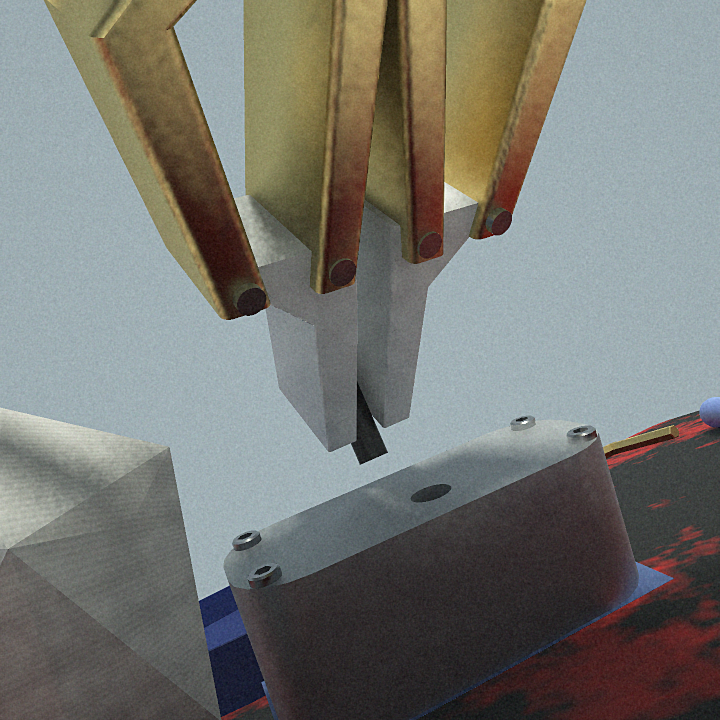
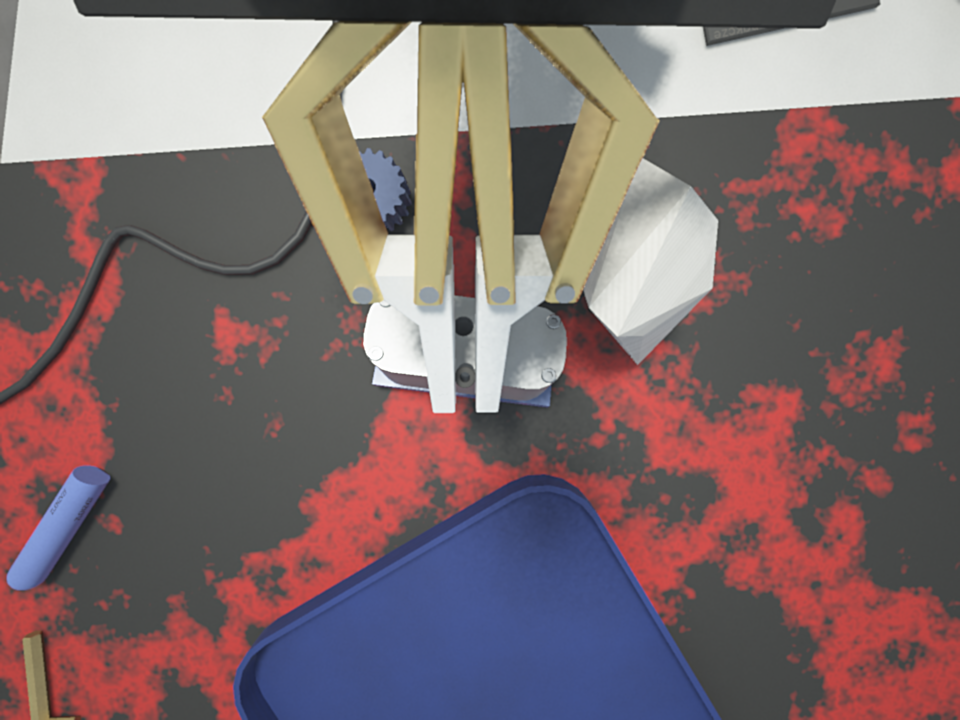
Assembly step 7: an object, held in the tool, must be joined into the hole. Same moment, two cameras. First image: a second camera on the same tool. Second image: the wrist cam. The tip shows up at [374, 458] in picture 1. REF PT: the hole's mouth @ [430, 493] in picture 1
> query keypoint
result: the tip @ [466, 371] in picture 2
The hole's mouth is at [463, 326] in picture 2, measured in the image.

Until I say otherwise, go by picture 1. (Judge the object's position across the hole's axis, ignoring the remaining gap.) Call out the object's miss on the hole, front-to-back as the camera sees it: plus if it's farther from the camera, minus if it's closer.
+16 mm

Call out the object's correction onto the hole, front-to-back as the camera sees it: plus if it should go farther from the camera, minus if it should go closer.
-16 mm

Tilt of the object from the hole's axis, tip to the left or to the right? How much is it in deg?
6° right

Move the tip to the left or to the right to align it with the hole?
Right

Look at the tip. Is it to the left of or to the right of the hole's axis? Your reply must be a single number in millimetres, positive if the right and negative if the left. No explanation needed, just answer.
-8

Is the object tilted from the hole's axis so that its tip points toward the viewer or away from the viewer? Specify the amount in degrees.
15° toward

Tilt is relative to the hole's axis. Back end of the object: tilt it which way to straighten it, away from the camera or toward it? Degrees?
Toward the camera, 15°

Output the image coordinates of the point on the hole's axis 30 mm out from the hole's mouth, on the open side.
[380, 334]

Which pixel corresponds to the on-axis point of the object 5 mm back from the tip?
[364, 435]

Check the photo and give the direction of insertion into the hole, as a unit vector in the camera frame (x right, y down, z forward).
[0.31, 0.94, 0.12]

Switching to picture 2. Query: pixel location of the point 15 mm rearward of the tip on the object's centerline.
[465, 375]

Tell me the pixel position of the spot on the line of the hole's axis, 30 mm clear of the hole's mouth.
[462, 295]

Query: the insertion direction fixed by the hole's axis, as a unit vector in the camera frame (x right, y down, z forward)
[-0.03, 0.23, 0.97]

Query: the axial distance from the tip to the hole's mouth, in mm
5

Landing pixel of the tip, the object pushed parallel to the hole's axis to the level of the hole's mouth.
[466, 374]

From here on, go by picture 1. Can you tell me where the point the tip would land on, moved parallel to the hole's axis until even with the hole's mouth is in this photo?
[381, 481]

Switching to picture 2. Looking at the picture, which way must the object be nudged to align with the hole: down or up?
Up

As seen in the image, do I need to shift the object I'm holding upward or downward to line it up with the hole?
upward

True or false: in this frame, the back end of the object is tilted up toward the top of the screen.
False

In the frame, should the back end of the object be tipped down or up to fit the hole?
up
